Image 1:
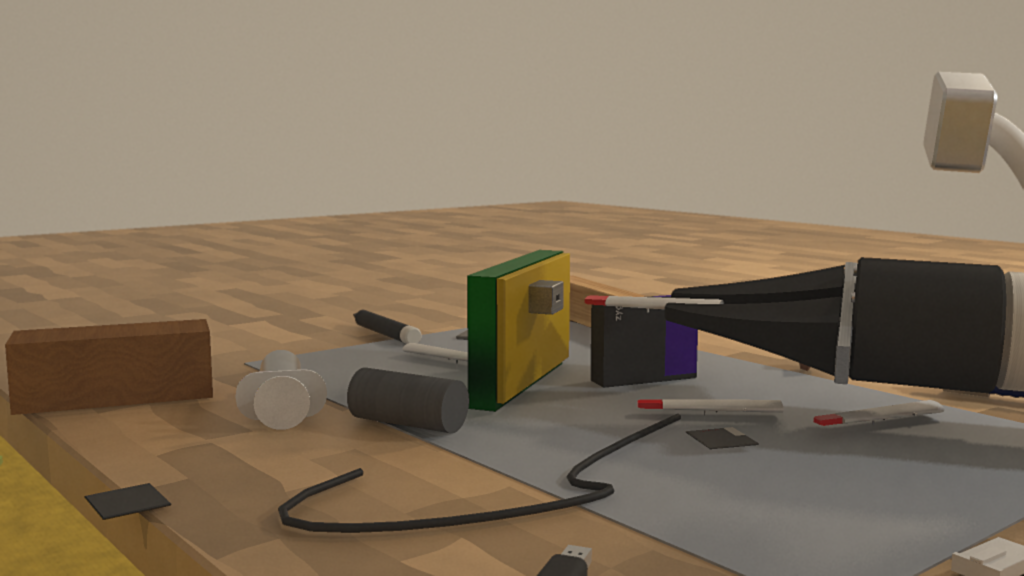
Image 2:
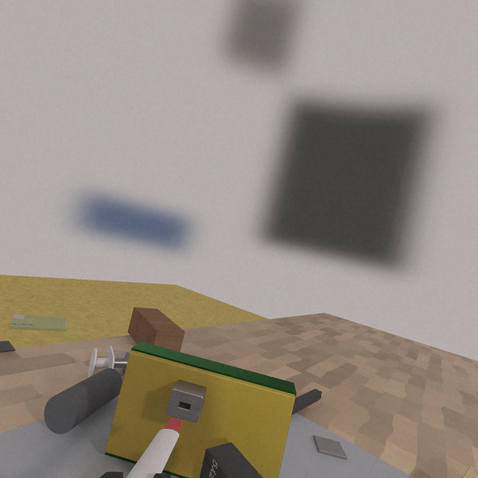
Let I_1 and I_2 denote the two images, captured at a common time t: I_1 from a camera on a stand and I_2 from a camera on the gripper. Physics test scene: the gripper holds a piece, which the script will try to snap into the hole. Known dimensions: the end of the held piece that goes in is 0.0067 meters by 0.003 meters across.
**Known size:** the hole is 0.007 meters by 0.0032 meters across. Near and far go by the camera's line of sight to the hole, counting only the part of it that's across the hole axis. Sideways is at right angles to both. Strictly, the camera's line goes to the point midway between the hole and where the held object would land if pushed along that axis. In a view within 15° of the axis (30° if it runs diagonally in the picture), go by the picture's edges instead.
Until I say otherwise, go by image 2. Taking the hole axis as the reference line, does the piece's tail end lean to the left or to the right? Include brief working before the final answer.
Tip at [176, 420]
30 mm back along its center line: [155, 456]
If it were straight, that would be at [157, 458]
The difference has a component of 2.4 px to the left
At about 2.31 px/mm, that's 2.4 / 2.31 = 1.0 mm
Its tail end leans asin(1.0 / 30) = 2° that way, so its tip points to the right
Answer: left

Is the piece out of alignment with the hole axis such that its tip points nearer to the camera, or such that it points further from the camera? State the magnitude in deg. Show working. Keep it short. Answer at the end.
If it were straight, the piece would be seen about 31° from end-on
It's seen about 30° from end-on
Its tail end leans 31 - 30 = 1° nearer to the camera, so its tip points further from the camera
Answer: further, 1°

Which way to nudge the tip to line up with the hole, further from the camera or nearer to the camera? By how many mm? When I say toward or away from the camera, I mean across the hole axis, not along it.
0.0 mm

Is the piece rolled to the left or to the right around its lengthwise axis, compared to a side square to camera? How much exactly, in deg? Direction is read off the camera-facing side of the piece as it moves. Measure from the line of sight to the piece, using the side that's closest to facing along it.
left, 25°
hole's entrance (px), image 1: [558, 297]
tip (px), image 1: [586, 299]
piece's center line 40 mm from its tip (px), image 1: [659, 303]
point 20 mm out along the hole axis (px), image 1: [593, 300]
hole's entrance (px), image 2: [184, 406]
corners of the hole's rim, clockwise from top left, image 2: [179, 401], [190, 404], [189, 410], [178, 407]
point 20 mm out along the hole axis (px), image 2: [174, 425]
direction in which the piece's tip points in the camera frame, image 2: [0.10, 0.11, 0.99]
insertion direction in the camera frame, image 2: [0.07, 0.08, 0.99]
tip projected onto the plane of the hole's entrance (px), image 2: [184, 406]
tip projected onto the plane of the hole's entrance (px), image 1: [558, 297]

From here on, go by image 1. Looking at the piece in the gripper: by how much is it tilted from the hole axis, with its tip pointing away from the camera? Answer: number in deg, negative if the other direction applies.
2

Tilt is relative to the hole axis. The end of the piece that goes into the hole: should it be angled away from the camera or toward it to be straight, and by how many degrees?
Toward the camera, 2°
